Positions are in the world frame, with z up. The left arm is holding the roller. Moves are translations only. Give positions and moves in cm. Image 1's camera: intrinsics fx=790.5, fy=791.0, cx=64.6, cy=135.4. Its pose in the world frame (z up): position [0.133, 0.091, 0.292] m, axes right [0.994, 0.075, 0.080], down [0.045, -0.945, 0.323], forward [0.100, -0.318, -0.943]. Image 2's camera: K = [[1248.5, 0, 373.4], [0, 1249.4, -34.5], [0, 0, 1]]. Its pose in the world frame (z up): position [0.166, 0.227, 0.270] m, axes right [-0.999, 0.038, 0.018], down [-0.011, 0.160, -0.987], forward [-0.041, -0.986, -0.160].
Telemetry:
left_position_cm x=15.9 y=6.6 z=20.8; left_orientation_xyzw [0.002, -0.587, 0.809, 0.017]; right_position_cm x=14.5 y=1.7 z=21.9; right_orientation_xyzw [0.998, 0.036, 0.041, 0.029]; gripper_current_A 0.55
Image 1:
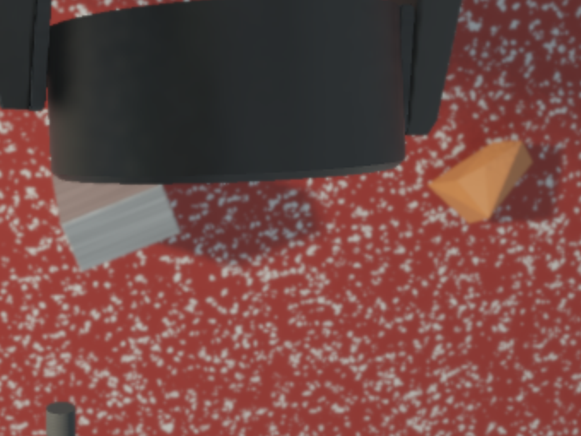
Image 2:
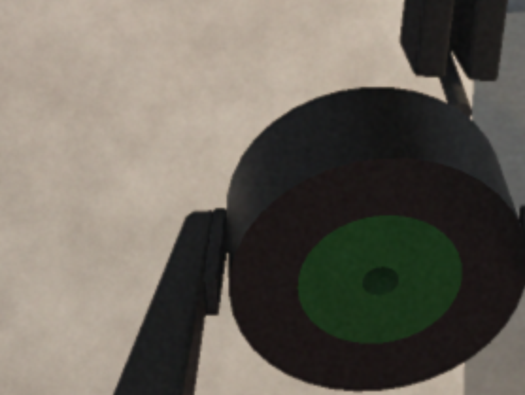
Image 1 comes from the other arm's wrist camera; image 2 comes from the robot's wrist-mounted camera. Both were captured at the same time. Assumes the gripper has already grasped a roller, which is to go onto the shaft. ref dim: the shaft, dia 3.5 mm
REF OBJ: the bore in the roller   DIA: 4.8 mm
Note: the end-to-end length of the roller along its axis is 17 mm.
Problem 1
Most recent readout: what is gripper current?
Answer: 0.55 A

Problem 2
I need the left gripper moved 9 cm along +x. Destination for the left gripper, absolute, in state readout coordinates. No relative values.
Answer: x=24.9 y=6.6 z=20.8
